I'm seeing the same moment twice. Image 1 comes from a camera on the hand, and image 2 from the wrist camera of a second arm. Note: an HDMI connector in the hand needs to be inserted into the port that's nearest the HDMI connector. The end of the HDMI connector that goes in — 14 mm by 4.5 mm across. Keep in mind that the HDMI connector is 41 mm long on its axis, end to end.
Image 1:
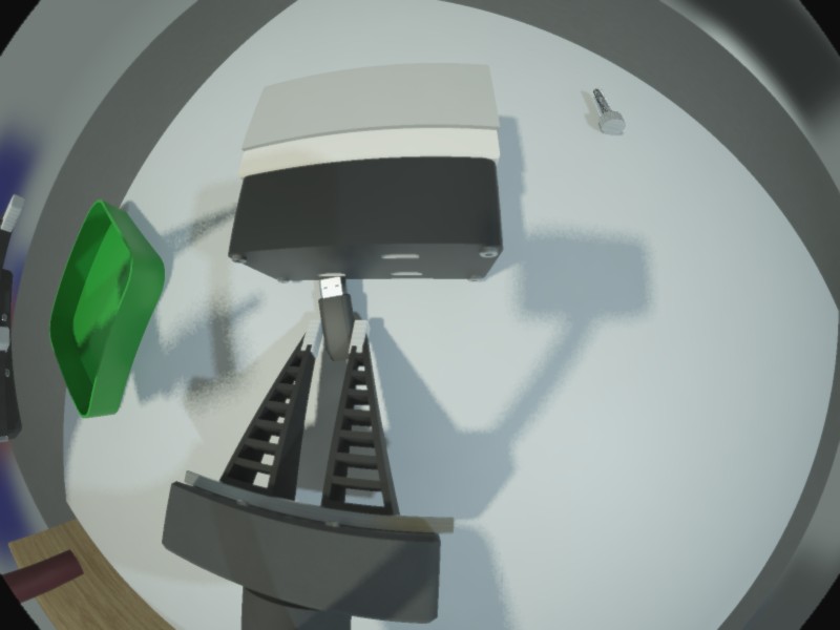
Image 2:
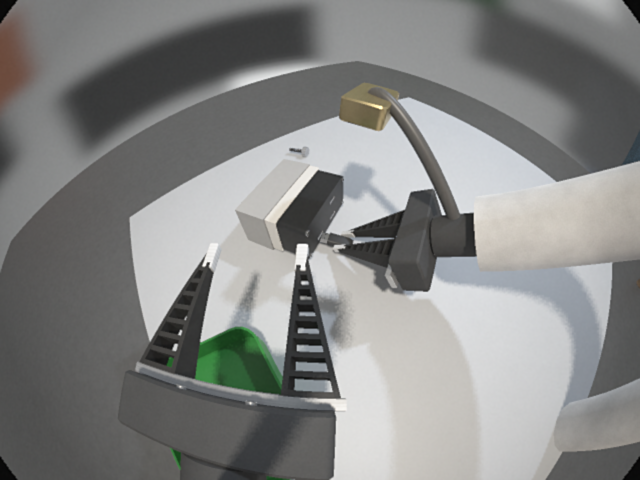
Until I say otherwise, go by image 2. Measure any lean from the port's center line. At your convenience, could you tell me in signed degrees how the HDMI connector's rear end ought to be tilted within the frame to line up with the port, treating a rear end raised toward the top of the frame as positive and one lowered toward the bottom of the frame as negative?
-3°

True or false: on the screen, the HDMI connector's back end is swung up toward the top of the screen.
True

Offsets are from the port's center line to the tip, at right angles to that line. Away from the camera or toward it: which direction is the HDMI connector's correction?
Toward the camera.

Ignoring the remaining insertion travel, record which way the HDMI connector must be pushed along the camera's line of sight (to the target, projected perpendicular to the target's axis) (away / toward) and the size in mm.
Toward, 1.6 mm

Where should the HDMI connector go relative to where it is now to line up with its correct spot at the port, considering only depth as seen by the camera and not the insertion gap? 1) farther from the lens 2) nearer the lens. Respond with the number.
2

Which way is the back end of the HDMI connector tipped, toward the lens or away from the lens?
Away from the lens

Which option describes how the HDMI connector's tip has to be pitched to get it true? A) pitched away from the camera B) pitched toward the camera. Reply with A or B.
A

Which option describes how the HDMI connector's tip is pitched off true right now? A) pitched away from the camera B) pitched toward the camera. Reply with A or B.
B
